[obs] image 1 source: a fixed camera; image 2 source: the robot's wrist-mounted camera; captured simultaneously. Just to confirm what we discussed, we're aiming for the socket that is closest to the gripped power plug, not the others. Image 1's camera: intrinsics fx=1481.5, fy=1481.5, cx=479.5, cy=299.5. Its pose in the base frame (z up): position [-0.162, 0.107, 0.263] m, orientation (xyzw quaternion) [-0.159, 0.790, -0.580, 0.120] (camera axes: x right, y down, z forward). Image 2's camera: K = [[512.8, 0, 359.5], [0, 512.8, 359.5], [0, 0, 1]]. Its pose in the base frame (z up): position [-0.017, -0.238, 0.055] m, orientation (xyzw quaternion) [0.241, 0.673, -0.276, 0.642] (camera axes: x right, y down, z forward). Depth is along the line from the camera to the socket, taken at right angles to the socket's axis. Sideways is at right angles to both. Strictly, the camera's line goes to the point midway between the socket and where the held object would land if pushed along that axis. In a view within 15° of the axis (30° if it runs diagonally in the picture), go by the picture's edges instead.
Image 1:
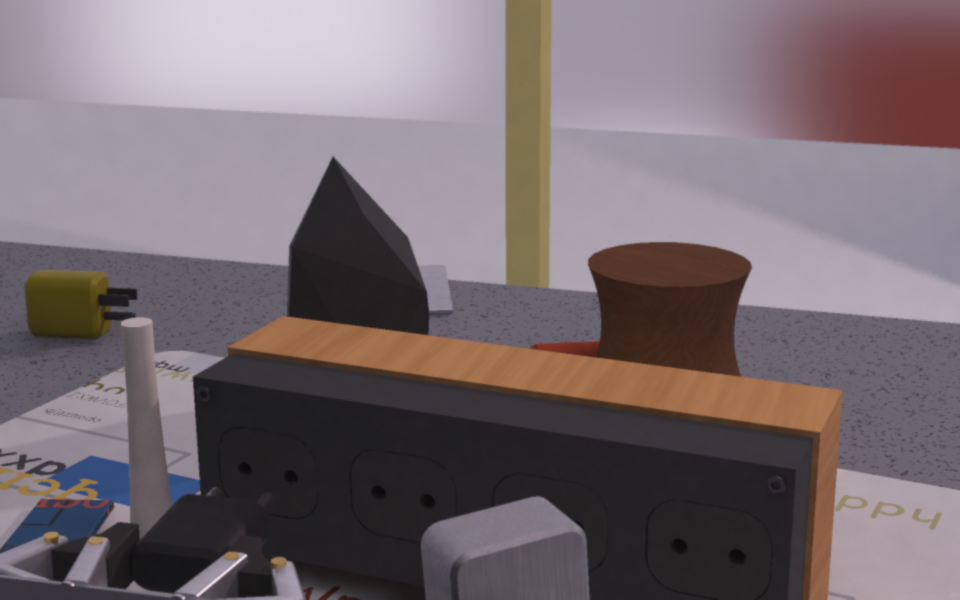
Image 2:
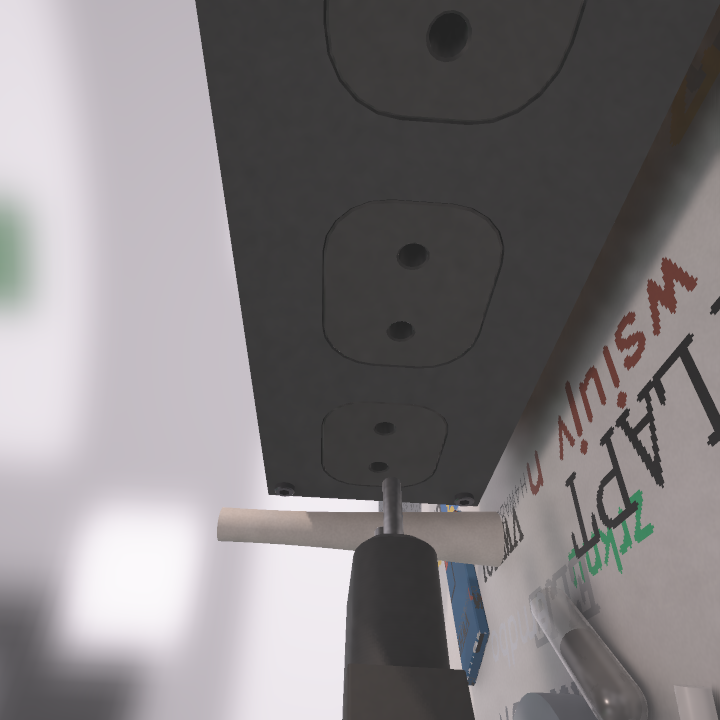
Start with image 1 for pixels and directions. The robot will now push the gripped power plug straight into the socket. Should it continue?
Not yet. Tilt the gripped power plug's rear end 7 degrees toward the top of the picture and 9 degrees away from the viewer, pivoting on its tip. Shift the gripped power plug 1.0 mm toward the top of the picture and 0.9 mm toward the viewer. Then push it straight in.
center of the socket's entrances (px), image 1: (267,473)
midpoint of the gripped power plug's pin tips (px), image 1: (242,494)
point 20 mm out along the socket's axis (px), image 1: (237,494)
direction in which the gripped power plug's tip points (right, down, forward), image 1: [0.20, -0.29, 0.93]
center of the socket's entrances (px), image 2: (381,449)
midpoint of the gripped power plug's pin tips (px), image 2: (387,506)
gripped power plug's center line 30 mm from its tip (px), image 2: (390,627)
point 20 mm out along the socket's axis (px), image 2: (381,518)
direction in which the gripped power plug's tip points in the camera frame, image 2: [0.02, -0.58, 0.81]
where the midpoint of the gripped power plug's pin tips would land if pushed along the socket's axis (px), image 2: (386,449)
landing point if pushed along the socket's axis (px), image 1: (267,476)
